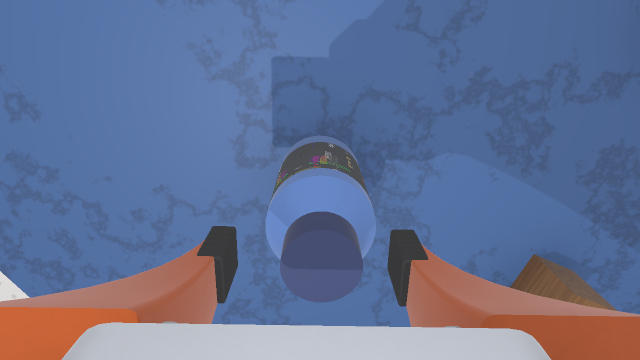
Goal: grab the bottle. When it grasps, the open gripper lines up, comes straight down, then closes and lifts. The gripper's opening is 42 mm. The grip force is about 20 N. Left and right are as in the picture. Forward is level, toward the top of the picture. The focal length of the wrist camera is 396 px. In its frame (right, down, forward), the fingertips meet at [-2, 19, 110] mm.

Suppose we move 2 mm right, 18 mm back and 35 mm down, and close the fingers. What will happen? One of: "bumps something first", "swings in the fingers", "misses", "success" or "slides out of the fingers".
success
